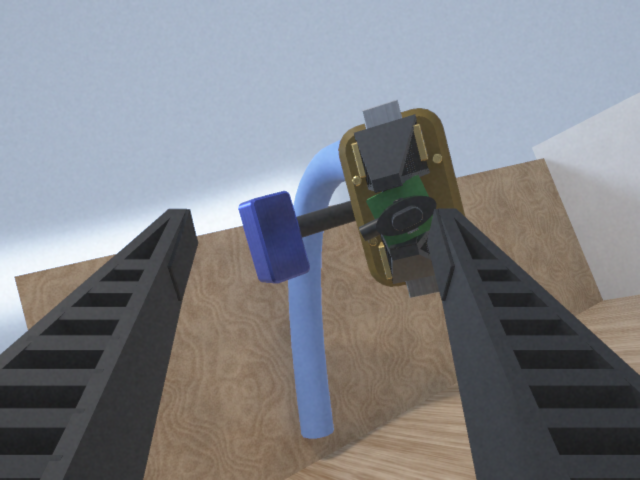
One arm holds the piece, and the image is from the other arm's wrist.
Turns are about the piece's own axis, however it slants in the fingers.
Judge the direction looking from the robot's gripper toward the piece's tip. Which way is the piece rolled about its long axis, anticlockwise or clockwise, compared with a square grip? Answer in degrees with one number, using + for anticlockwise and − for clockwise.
-12

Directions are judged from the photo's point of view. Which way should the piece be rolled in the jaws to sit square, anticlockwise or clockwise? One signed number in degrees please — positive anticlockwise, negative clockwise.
-12
